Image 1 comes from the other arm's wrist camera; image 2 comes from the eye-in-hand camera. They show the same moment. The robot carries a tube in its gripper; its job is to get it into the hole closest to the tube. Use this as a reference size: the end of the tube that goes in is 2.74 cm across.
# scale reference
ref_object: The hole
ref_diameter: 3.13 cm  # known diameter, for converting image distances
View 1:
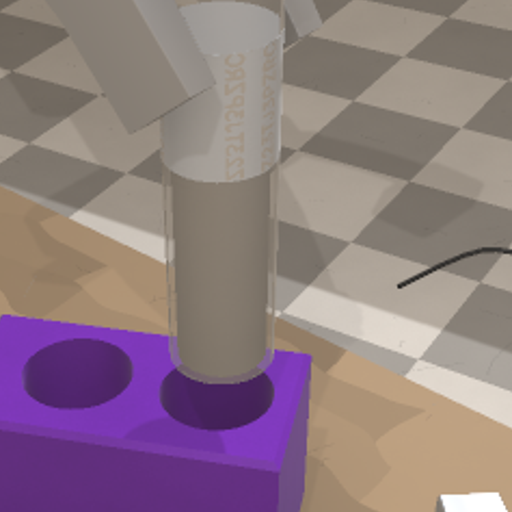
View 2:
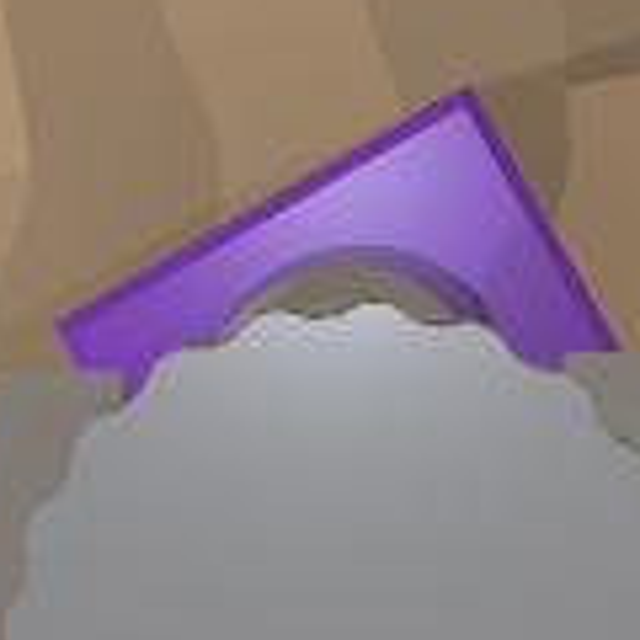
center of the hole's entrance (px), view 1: [216, 392]
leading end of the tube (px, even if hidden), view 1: [221, 354]
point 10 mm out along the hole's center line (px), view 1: [216, 362]
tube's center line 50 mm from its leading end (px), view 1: [220, 185]
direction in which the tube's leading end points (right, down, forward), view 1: [0.04, 0.73, 0.68]
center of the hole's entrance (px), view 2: [362, 398]
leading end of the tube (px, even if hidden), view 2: [344, 406]
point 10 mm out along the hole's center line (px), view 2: [363, 408]
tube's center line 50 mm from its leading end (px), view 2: [347, 473]
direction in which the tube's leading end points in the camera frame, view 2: [-0.02, -0.05, 1.00]
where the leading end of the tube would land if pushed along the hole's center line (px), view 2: [344, 394]
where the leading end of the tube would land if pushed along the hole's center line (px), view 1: [222, 389]

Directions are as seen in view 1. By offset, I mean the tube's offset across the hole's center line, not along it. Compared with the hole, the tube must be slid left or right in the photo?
Left
